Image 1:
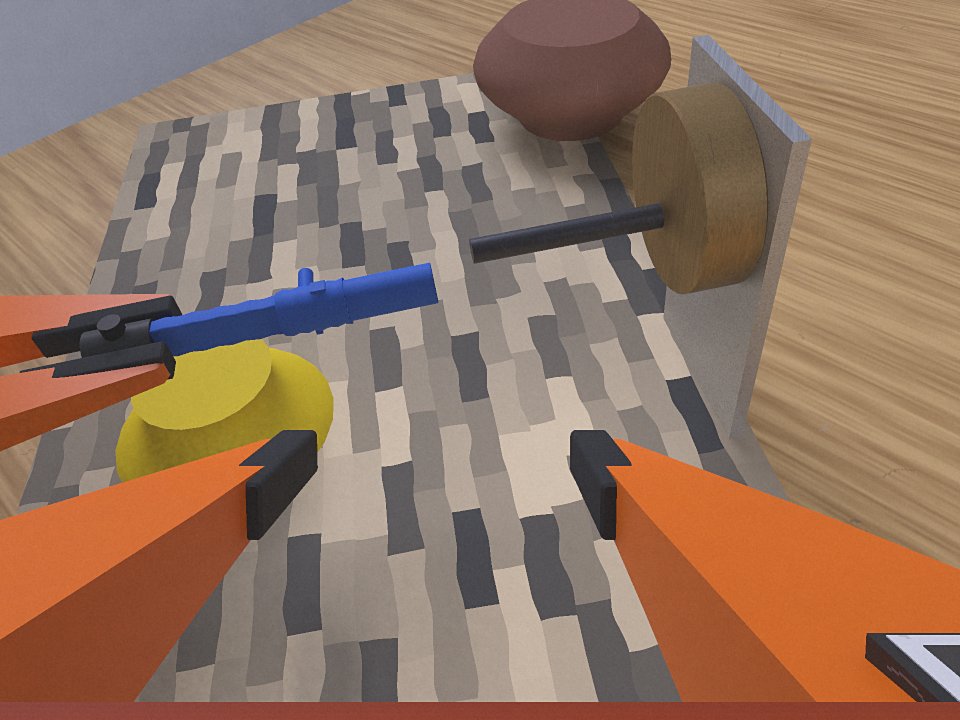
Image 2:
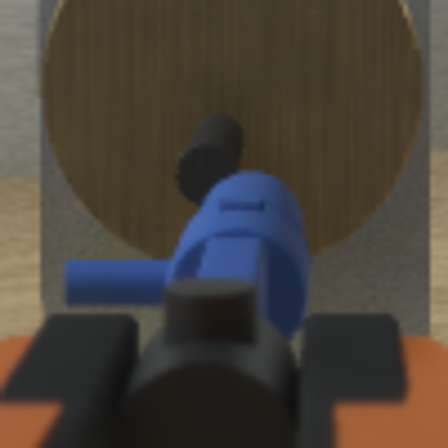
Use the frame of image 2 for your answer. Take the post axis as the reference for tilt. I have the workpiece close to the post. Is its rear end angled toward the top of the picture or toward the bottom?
Bottom
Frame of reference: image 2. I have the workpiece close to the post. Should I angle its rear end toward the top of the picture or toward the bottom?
Top
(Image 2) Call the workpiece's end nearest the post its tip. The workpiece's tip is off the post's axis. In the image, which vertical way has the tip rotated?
Up
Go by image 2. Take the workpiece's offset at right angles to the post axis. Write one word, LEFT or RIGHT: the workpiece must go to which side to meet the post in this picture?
LEFT
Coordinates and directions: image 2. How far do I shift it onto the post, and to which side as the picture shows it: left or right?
5 mm to the left
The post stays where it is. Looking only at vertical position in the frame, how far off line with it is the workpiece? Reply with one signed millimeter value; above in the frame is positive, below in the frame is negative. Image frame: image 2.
-4 mm
